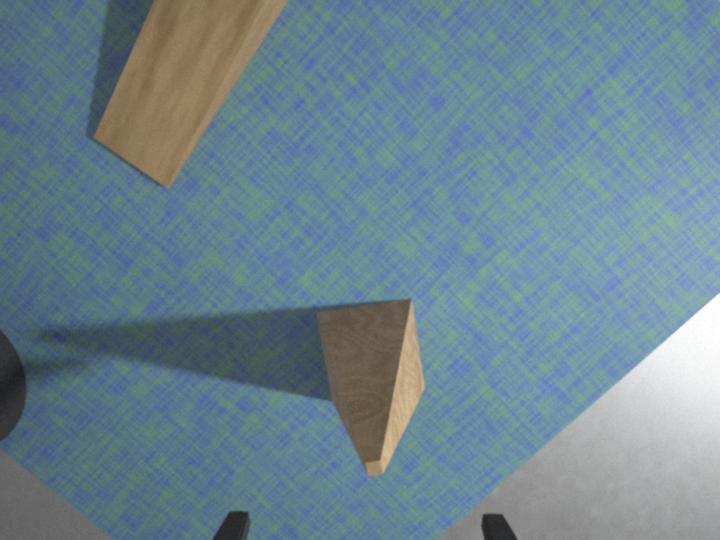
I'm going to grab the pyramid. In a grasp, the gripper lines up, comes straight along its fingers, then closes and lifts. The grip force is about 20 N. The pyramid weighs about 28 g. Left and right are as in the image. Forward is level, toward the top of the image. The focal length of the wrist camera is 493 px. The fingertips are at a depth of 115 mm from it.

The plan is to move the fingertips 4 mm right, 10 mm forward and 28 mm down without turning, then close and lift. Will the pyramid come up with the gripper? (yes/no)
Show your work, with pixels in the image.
Open fingertips: [283, 420] and [473, 421]
Their height above the table: 62 mm
Way in: clear.
The fingers overlap it by 21 mm from their tips.
Width at the pads: 12 mm
Once gripped, the pads press on it about 15° from head-on.
Weight: about 28 g
Center of mass: [371, 372]
The pads can hold that.
Answer: yes

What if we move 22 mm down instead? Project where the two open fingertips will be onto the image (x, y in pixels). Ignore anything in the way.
[268, 463] and [463, 464]

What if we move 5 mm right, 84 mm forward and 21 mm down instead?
[276, 151] and [498, 151]

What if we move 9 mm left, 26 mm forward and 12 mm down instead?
[219, 389] and [437, 391]

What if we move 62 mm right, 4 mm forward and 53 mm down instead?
[469, 403] and [630, 404]

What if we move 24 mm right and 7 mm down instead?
[352, 498] and [571, 500]

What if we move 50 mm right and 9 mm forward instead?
[468, 482] and [706, 484]

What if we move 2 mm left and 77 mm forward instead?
[223, 183] and [486, 183]
